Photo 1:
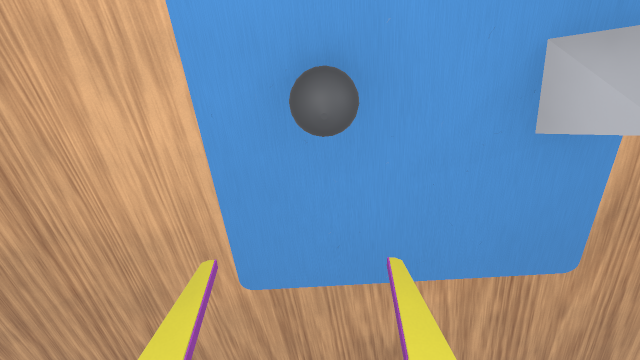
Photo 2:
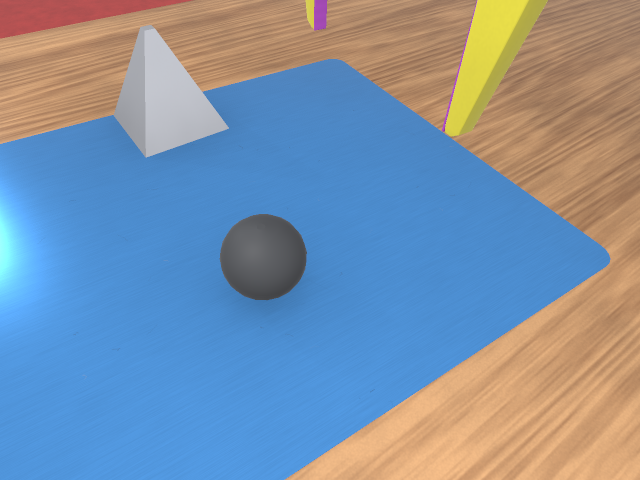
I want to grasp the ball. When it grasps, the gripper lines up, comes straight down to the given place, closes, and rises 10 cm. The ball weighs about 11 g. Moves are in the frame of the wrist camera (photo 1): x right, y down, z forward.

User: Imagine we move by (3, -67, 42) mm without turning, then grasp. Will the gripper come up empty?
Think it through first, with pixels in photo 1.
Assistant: Open fingertips: (245, 106) and (379, 103)
Their height above the table: 17 mm
Way in: clear.
The fingers overlap it by 17 mm from their tips.
Width at the pads: 32 mm
Once gripped, the pads press on it head-on.
Weight: about 11 g
Center of mass: (324, 101), 1 mm horizontally from the middle of where it's gripped
The pads can hold that.
Answer: No

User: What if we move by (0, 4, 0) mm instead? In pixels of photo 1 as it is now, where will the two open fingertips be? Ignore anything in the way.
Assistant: (217, 272) and (386, 270)

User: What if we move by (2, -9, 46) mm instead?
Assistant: (245, 226) and (376, 224)

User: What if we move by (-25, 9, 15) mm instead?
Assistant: (165, 278) and (319, 276)

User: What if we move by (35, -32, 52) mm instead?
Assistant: (312, 178) and (440, 176)

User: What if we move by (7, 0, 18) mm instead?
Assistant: (245, 254) and (397, 252)

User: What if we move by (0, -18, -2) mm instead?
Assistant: (215, 215) and (387, 212)

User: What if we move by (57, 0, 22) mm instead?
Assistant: (362, 253) and (511, 251)
